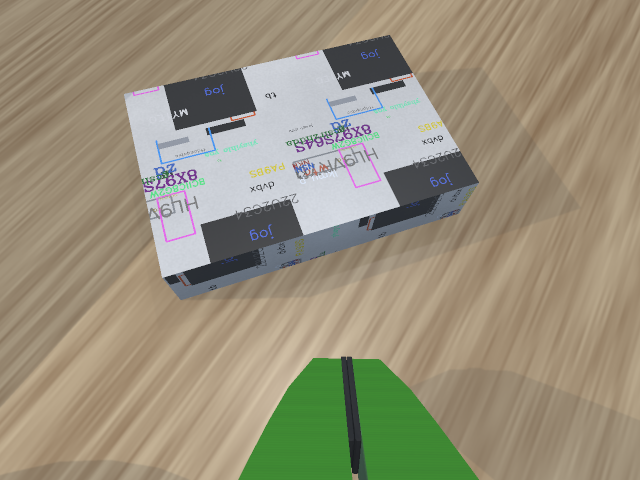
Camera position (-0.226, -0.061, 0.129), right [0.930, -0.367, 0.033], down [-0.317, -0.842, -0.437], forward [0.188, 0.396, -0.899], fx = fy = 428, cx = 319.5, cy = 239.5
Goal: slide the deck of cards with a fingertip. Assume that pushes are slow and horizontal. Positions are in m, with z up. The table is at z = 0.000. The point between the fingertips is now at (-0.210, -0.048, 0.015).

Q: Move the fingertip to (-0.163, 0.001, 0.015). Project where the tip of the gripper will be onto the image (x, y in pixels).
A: (418, 170)

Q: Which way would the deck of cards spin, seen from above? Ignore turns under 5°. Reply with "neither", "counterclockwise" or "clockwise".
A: counterclockwise

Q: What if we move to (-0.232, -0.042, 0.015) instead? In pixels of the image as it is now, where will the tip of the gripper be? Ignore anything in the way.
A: (257, 381)

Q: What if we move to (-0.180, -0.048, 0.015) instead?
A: (446, 330)
